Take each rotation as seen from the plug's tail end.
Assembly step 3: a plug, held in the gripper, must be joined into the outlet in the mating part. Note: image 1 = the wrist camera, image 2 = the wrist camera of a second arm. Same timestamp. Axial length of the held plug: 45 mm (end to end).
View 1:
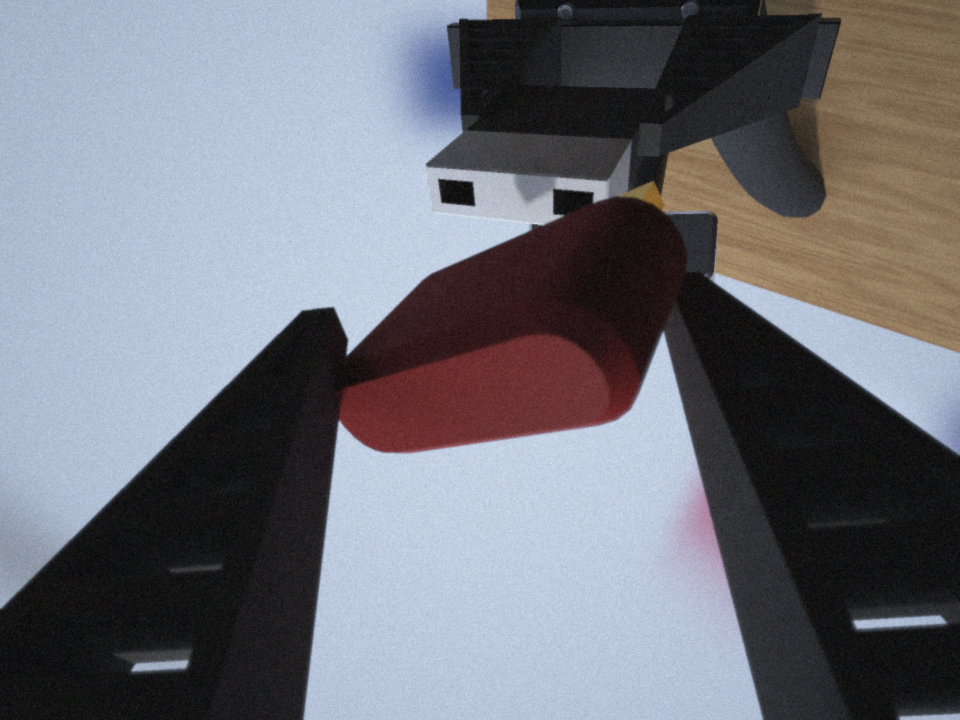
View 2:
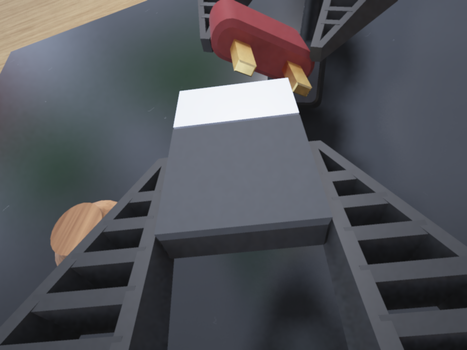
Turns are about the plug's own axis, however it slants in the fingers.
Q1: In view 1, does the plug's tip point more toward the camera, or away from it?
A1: Away
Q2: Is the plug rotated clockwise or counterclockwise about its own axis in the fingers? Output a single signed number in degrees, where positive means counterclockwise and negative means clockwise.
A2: 28
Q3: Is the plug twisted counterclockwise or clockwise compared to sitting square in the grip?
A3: Counterclockwise
